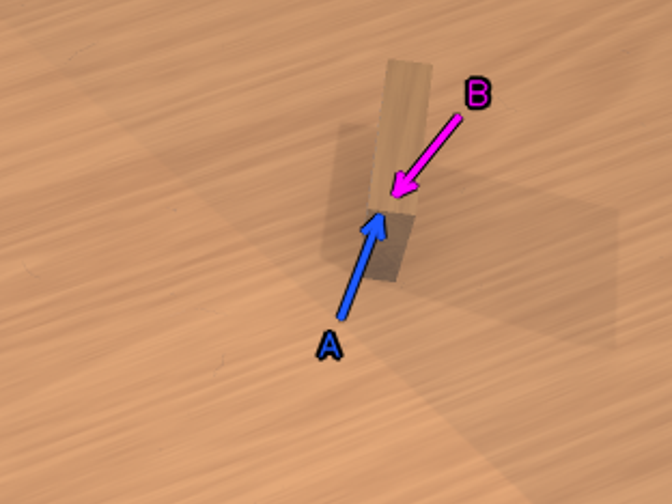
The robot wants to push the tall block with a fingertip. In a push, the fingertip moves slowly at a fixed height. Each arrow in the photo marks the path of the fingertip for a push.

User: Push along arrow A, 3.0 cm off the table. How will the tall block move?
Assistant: It slides along with almost no turn.
